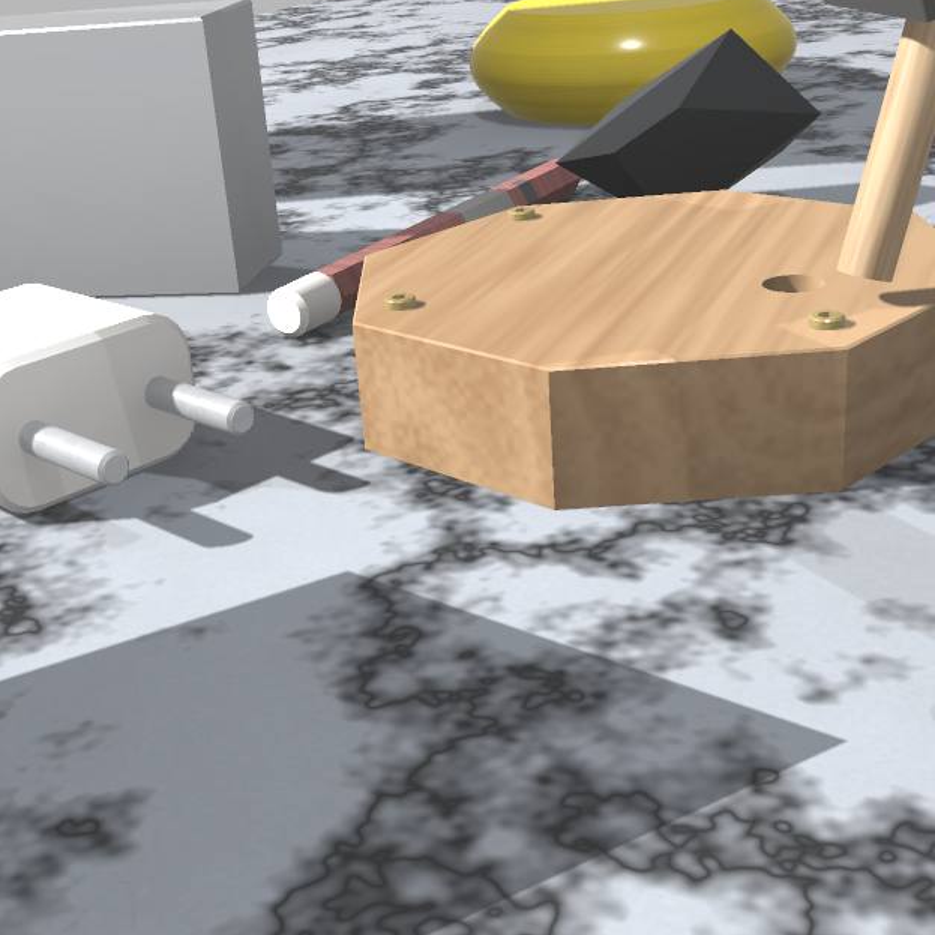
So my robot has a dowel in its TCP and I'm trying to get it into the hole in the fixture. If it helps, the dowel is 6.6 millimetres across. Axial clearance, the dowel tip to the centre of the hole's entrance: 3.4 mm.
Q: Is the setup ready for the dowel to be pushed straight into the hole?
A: No. Swing the dowel's back end 13° left and 10° to the near side, pivoting on its tip. Move the dowel 8 mm left and 8 mm to the far side. Then slide it straight in.

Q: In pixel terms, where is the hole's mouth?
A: (793, 283)

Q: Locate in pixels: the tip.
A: (864, 275)

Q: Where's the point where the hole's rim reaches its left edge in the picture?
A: (761, 283)

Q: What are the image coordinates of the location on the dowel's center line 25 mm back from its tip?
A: (924, 62)

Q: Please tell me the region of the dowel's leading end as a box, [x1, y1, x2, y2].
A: [836, 268, 892, 281]

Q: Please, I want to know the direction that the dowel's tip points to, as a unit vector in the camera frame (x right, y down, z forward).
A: [-0.18, 0.93, 0.32]

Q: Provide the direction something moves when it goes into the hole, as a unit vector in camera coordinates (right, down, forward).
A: [0.09, 0.91, 0.41]

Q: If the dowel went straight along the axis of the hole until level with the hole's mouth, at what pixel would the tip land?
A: (863, 302)

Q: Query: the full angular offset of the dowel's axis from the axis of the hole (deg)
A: 16°
